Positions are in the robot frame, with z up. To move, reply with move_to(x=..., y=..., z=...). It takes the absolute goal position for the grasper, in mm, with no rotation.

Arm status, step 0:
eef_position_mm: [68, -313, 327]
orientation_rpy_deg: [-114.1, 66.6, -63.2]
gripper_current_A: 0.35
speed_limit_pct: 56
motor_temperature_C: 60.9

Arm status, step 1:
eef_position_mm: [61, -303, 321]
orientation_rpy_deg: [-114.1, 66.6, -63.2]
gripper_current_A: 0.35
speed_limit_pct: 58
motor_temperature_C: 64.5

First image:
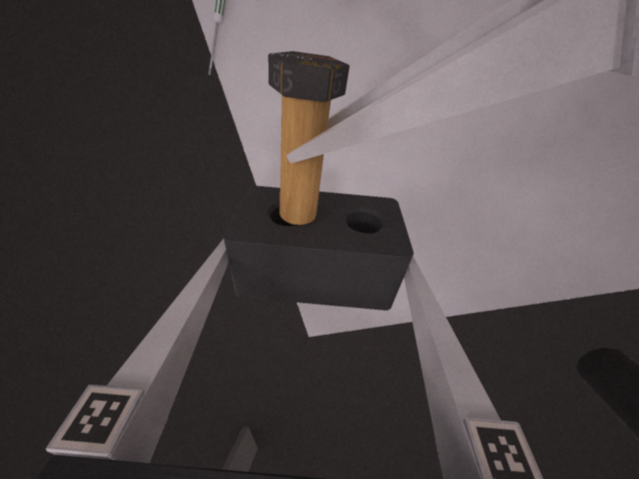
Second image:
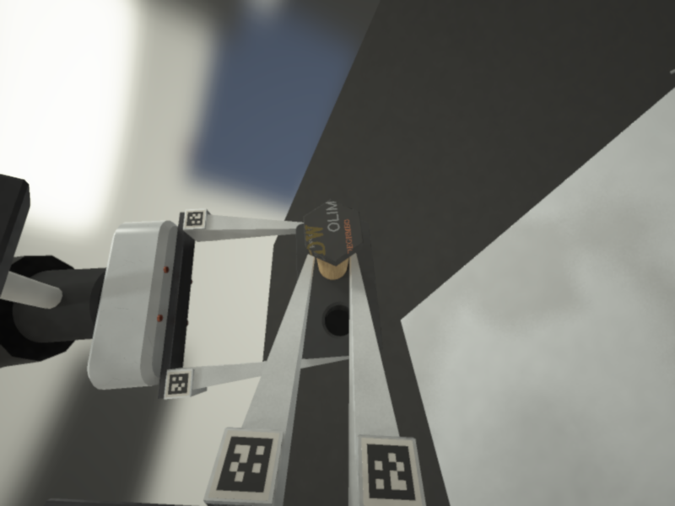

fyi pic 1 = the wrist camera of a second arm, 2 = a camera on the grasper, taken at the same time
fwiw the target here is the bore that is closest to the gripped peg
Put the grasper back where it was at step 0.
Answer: move_to(x=68, y=-313, z=327)
